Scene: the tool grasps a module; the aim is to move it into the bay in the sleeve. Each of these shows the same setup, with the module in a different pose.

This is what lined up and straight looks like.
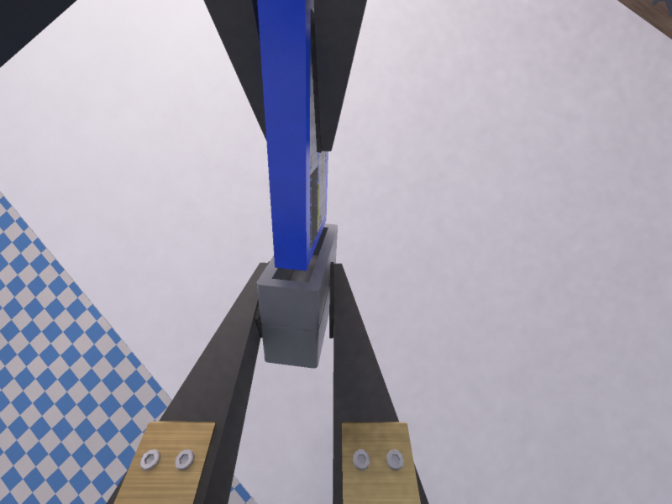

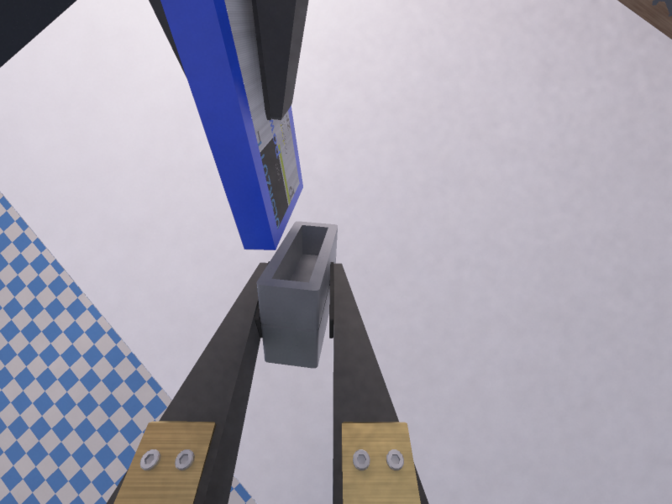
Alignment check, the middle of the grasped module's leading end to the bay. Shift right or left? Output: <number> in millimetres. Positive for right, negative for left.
10.2
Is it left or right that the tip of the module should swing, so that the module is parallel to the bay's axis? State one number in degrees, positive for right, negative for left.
-8
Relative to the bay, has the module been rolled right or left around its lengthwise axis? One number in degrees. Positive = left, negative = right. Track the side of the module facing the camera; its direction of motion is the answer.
0
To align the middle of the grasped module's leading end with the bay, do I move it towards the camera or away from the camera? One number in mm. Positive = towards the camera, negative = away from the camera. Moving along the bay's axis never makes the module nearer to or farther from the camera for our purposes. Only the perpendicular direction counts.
3.3
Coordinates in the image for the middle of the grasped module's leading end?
[278, 214]

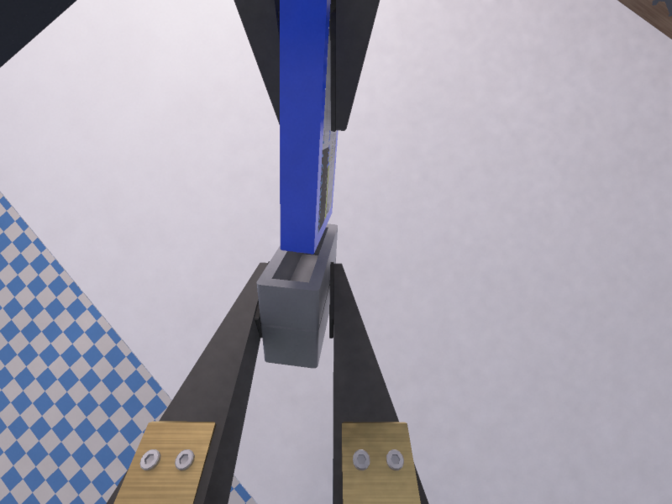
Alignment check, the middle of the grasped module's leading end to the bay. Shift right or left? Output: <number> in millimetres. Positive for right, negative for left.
-2.4
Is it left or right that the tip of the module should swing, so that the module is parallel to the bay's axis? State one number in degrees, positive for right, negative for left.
2
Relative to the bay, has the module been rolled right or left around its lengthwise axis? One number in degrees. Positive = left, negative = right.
0
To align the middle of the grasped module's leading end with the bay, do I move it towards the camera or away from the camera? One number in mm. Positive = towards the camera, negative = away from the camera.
-2.8
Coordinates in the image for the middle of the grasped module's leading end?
[310, 229]

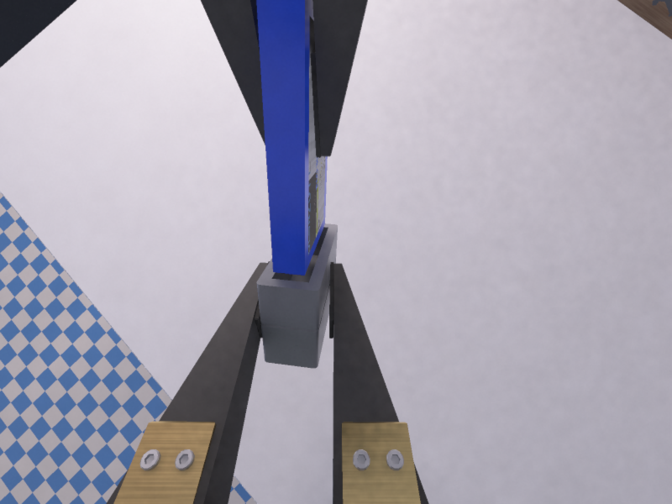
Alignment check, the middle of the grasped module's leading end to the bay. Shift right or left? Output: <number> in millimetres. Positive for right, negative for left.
0.6
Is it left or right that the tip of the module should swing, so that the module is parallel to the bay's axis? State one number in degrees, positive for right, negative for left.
0
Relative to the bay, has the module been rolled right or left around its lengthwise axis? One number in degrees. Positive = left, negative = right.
0
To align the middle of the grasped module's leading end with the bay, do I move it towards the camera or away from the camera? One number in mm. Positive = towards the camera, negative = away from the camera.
-0.6
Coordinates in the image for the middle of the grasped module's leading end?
[303, 244]

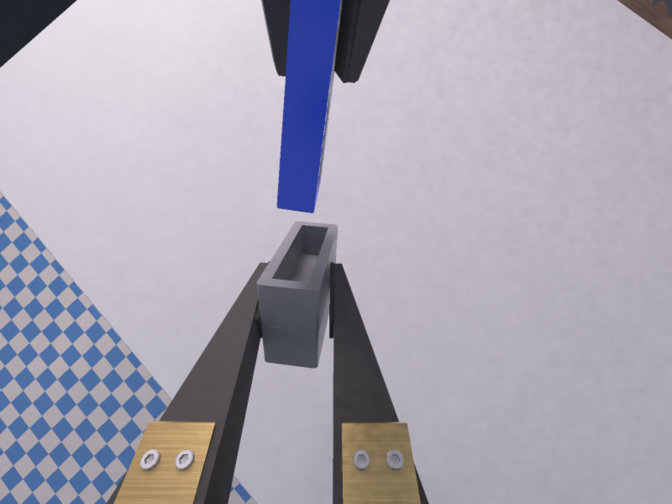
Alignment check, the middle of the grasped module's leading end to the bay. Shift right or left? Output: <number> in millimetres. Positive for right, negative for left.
0.6
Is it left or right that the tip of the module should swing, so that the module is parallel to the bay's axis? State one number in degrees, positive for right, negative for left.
6
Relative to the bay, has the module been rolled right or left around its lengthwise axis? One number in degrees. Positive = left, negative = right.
-7
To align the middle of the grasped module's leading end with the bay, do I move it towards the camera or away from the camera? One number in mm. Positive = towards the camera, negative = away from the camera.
-2.7
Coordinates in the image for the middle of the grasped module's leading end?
[302, 194]

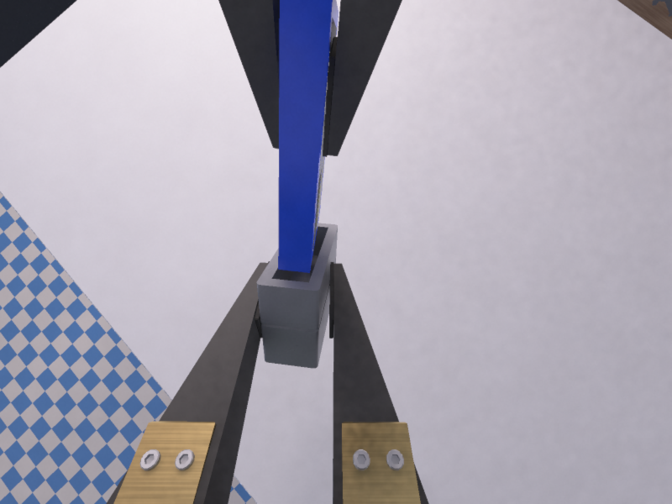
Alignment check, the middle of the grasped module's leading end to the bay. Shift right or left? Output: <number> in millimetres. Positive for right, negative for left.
1.0
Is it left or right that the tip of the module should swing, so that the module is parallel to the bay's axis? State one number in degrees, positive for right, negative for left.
3
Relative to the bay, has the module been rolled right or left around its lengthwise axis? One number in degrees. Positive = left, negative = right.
-5
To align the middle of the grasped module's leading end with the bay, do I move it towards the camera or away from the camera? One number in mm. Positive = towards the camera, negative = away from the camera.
2.2
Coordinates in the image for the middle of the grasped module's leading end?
[302, 237]
